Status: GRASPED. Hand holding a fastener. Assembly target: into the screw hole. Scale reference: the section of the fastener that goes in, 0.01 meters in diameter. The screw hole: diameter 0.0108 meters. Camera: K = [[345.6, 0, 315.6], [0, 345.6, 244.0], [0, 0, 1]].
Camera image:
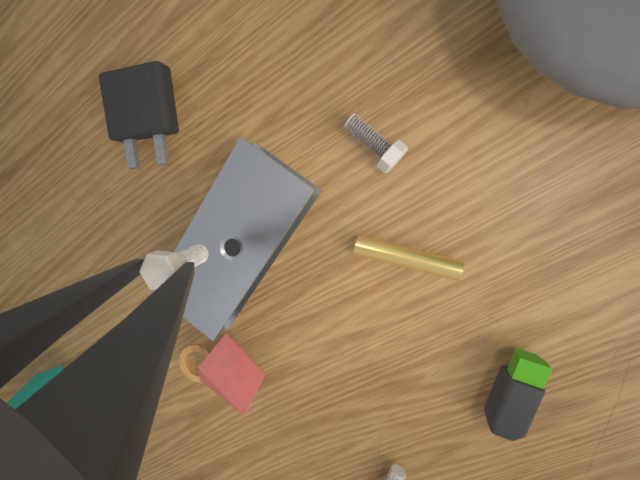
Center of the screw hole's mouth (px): x=231, y=247
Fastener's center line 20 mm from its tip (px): x=176, y=264
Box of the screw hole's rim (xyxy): [222, 238, 239, 257]
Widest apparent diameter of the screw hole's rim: 19 px
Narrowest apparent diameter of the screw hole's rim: 17 px
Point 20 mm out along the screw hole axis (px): x=213, y=253
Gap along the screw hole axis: 29 mm
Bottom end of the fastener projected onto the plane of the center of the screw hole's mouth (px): x=227, y=245
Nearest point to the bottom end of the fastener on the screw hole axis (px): x=204, y=256
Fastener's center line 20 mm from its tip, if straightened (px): x=175, y=261
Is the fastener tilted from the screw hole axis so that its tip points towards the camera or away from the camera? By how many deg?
1° away
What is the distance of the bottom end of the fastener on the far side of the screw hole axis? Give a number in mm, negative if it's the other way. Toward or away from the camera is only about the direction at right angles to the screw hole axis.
2
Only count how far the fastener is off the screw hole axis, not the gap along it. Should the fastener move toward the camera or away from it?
toward
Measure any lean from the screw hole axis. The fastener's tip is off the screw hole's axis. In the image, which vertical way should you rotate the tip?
Down
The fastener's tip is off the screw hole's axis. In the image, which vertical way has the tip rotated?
Up
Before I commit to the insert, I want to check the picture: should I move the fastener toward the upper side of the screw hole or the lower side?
Move it toward the lower side in the picture.
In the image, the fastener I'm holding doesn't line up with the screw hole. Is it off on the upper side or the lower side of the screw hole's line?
upper
